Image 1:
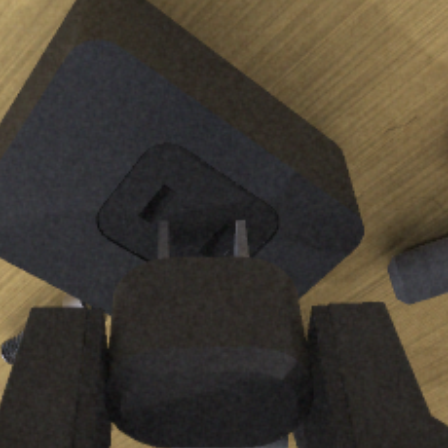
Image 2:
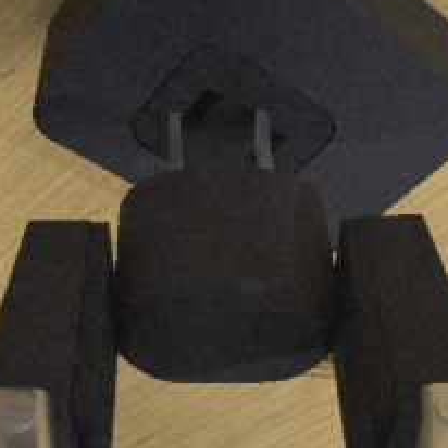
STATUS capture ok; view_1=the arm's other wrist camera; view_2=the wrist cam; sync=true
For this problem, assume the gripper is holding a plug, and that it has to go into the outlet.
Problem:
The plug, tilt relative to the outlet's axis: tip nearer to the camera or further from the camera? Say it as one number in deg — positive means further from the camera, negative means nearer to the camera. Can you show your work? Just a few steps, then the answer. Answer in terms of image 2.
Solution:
Tip at (218, 126)
30 mm back along its center line: (224, 279)
If it were straight, that would be at (224, 272)
The difference has a component of 6.9 px further from the camera
At about 5.32 px/mm, that's 6.9 / 5.32 = 1.3 mm
Its tail end leans asin(1.3 / 30) = 2° that way, so its tip points nearer to the camera
Answer: -2

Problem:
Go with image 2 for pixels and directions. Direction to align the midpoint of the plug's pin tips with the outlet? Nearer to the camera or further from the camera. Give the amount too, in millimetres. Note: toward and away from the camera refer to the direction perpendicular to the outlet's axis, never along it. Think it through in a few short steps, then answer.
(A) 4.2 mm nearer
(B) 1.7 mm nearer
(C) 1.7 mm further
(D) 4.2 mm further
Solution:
Image 2: tip at (218, 126), outlet at (233, 130)
Image 1: tip at (201, 235), outlet at (188, 223)
Let g be the gap along the axis, d the offset away from image 2's camera, and s the offset to the right in image 2
s ≈ -2.2 mm
In image 2 it looks -0.7 mm out along the axis: 0.61 g + 0.79 d + 0.01 s = -0.7
In image 1 it looks 2.0 mm out along the axis: 0.58 g - 0.81 d + 0.03 s = 2.0
Solving: g = 1.1 mm, d = -1.7 mm
Answer: C

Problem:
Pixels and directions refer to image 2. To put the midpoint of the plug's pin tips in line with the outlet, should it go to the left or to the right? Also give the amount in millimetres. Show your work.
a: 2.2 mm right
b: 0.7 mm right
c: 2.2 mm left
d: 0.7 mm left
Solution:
Tip at (218, 126), outlet at (233, 130)
Gap along the axis ≈ 1.2 mm
Pushed straight in, it lands at (218, 121)
Its miss has a component of 14.7 px to the left
Scale that way ≈ 6.64 px/mm
Offset = 14.7 / 6.64 = 2.2 mm
Answer: a

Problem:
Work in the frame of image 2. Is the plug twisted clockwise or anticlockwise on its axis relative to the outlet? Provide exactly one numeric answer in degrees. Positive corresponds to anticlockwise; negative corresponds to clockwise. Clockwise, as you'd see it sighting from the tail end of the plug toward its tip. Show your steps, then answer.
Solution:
Across its tip, its midline runs from (170, 127) to (266, 125)
Matched to the outlet, that would run from (179, 103) to (254, 148)
So it's rolled about 37° anticlockwise
Answer: 37
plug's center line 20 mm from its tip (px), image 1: (205, 310)
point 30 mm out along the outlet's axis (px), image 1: (190, 349)
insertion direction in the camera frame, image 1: [0.00, -0.74, 0.67]
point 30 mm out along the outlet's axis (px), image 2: (241, 274)
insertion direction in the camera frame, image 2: [0.00, -0.76, 0.65]
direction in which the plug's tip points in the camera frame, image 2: [0.00, -0.79, 0.62]
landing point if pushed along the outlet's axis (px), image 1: (201, 230)

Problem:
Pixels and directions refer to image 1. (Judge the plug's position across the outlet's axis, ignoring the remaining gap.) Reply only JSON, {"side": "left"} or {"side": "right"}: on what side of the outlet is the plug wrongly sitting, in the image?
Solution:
{"side": "right"}

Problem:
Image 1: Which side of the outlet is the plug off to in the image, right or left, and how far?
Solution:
Right, 2.3 mm
